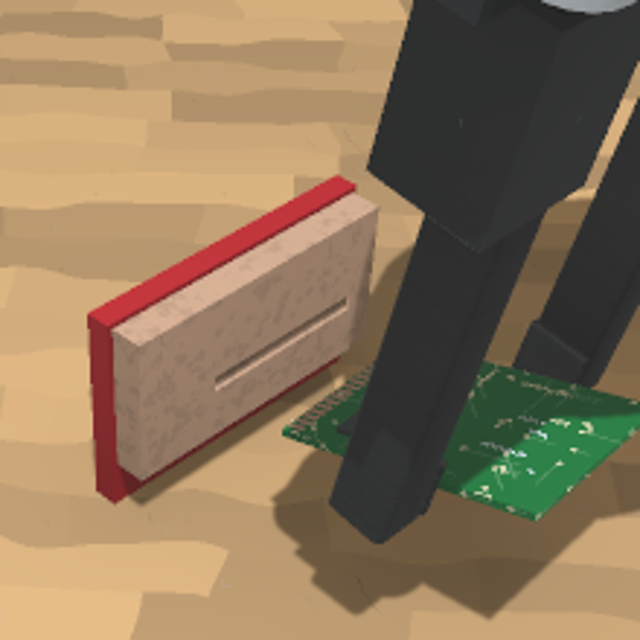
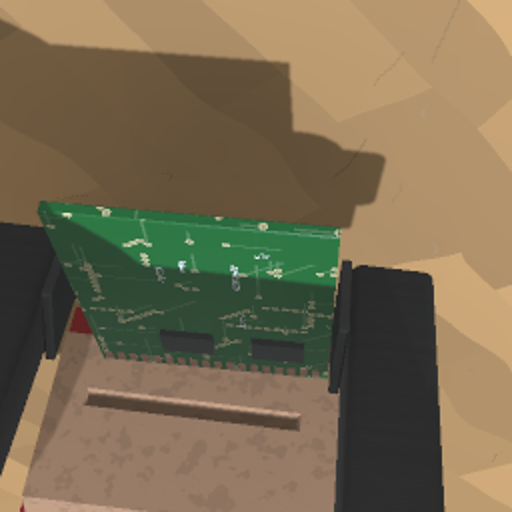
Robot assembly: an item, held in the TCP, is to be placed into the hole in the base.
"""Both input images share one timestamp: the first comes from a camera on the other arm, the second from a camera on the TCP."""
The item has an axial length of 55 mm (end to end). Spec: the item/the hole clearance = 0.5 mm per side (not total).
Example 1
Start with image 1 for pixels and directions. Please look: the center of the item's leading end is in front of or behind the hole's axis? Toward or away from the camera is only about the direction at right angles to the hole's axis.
in front
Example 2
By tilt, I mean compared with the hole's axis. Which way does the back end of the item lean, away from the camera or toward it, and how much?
Toward the camera, 8 degrees.
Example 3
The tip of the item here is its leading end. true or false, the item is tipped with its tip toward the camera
false
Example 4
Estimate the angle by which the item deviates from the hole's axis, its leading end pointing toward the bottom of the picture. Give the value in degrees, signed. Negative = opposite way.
12
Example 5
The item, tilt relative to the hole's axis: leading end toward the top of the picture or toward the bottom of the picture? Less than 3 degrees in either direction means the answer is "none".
down
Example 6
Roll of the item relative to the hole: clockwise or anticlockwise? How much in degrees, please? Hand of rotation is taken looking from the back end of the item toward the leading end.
0 degrees
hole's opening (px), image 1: [284, 341]
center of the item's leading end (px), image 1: [344, 386]
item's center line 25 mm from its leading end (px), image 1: [452, 418]
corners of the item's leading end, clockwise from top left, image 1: [281, 428], [403, 339], [403, 346], [282, 436]
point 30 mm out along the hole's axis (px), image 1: [398, 411]
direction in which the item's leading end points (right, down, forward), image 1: [-0.69, -0.31, 0.65]
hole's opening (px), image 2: [192, 409]
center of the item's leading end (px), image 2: [215, 364]
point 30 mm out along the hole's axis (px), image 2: [194, 313]
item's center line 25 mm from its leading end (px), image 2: [205, 308]
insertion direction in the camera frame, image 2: [-0.08, 0.69, 0.72]
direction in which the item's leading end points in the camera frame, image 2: [0.00, 0.50, 0.87]
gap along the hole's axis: 19.5 mm
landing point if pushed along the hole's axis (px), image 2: [212, 423]
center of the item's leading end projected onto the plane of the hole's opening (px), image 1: [271, 341]
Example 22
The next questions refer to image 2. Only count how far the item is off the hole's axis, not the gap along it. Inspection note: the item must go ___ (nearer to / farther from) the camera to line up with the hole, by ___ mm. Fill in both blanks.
Farther from, 2.7 mm
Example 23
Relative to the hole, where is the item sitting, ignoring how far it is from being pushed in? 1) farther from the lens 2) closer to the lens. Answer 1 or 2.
2
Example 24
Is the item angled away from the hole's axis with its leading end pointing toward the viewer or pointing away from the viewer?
away
